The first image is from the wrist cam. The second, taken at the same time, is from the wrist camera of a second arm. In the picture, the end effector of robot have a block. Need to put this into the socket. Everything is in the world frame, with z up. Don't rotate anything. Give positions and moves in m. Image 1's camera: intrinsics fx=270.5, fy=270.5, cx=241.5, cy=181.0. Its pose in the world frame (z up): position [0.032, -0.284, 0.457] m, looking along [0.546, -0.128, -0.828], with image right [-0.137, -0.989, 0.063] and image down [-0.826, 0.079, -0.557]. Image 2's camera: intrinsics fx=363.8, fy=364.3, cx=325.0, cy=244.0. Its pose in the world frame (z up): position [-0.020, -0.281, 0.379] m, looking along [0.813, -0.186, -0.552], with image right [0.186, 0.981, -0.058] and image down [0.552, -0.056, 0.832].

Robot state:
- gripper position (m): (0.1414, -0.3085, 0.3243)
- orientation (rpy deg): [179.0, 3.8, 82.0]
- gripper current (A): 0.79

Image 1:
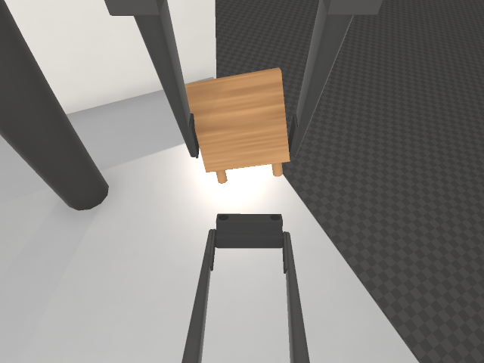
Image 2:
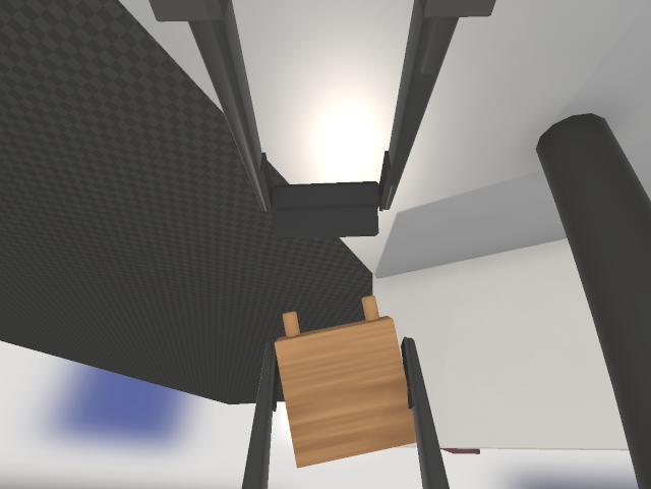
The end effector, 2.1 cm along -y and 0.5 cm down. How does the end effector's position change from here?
(0.0000, -0.0210, -0.0050)
